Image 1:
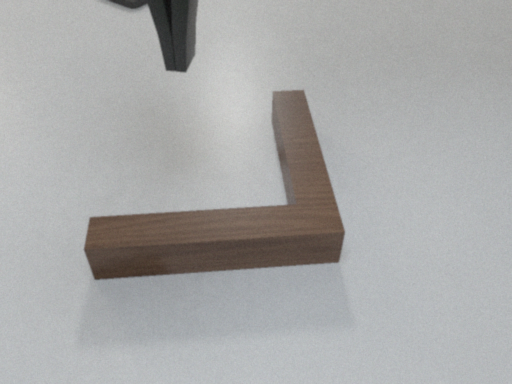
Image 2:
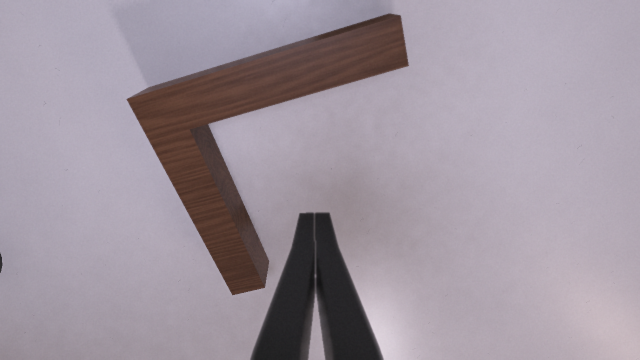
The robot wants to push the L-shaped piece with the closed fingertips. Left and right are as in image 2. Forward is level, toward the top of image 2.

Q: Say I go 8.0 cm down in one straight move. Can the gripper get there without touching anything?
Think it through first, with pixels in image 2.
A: Path of the gripper's tip: (314, 234) to (313, 154)
Height above the table: 11.5 cm to 3.4 cm
Nothing is in the way.
Answer: Yes.
